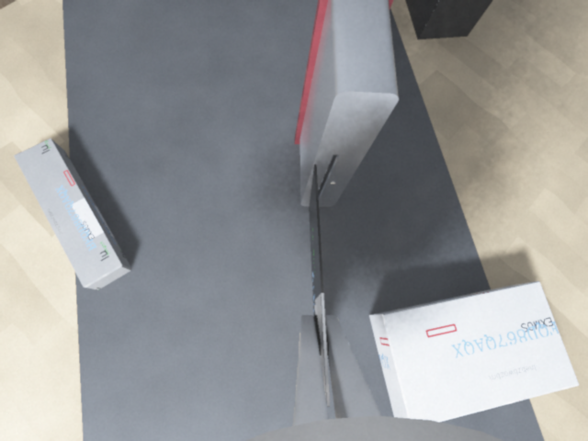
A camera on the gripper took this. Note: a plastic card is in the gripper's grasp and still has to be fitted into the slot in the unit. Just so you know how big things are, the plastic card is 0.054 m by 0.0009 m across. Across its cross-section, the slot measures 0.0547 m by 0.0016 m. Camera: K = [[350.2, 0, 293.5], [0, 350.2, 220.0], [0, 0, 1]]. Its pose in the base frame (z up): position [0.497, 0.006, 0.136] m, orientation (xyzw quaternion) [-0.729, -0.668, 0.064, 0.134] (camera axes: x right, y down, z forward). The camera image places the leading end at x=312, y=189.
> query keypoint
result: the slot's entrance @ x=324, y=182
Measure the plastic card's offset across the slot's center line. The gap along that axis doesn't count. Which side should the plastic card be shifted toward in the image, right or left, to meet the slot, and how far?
Right, 5.8 mm
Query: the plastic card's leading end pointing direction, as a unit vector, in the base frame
[-1.00, 0.07, 0.00]
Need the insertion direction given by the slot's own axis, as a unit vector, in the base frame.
[-1.00, 0.10, 0.00]
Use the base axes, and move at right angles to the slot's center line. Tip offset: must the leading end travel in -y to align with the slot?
no
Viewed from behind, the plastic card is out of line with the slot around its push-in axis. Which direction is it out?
Counterclockwise
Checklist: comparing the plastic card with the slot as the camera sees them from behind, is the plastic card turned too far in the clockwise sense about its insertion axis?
No
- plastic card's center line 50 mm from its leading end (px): x=317, y=298
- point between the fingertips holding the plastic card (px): x=318, y=319
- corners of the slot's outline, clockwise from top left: x=333, y=156, x=337, y=156, x=317, y=201, x=314, y=200
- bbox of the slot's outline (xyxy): [314, 156, 337, 201]
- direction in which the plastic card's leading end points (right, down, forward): [-0.03, -0.96, 0.28]
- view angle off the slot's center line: 67°
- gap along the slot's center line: 3.7 mm
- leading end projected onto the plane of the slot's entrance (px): x=311, y=181
